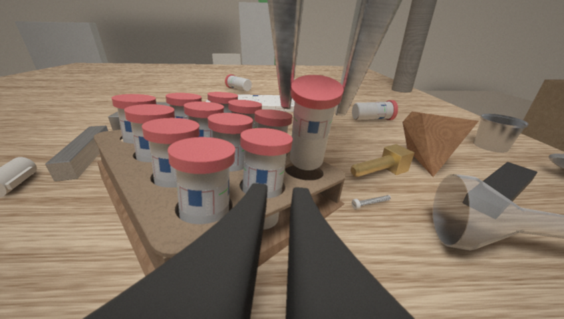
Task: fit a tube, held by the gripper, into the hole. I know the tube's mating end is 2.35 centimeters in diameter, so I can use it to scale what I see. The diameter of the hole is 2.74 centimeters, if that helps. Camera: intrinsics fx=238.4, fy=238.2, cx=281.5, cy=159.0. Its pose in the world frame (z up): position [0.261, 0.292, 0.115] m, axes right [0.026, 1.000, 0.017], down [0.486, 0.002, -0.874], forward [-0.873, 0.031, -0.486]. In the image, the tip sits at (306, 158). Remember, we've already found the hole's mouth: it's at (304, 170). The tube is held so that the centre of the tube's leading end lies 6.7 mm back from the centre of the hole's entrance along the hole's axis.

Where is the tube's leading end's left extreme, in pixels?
(291, 156)
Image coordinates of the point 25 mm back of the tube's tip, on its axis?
(310, 131)
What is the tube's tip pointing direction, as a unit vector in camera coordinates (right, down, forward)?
[-0.03, 0.70, 0.71]
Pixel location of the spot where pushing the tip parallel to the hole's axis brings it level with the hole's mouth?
(305, 167)
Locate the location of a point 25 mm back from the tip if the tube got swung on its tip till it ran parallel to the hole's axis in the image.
(311, 124)
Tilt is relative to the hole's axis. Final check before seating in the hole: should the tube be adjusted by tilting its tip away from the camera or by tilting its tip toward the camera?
It should be adjusted by tilting its tip 21° toward the camera.
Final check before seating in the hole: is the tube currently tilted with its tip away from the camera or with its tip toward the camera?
It is tilted with its tip 21° away from the camera.
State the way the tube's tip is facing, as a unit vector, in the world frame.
[-0.28, -0.01, -0.96]
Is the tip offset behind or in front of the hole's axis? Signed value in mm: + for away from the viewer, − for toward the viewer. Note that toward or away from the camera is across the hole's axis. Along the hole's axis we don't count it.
5.8
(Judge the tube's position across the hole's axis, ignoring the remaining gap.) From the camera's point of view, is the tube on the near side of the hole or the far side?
The far side.
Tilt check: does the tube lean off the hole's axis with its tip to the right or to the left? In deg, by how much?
1 deg right
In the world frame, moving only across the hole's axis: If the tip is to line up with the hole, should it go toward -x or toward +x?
+x
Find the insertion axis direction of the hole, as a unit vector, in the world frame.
[0.08, -0.09, -0.99]
